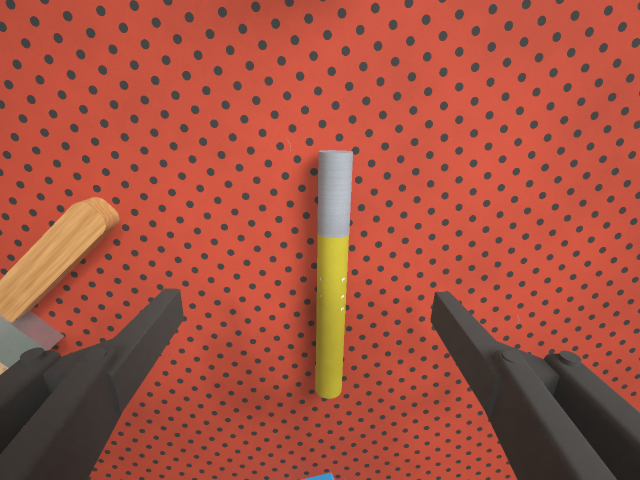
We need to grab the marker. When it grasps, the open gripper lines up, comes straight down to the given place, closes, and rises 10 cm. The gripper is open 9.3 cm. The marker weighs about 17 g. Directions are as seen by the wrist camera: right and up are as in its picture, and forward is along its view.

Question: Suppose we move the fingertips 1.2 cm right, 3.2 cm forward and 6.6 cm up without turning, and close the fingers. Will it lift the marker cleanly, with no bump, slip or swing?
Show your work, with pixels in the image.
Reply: Open fingertips: (236, 149) and (434, 154)
Their height above the table: 0.8 cm
Way in: clear.
The fingers overlap it by 0.8 cm from their tips.
Width at the pads: 1.5 cm
Once gripped, the pads press on it head-on.
Weight: about 17 g
Center of mass: (331, 285), 6.8 cm horizontally from the middle of where it's gripped
The pads can hold that.
Answer: Yes.

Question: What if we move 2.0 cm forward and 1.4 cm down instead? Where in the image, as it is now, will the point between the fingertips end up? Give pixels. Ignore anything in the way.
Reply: (310, 329)

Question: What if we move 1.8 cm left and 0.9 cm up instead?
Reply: (260, 282)

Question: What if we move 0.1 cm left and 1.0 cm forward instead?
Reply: (306, 300)

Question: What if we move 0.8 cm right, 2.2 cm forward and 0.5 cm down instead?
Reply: (329, 305)
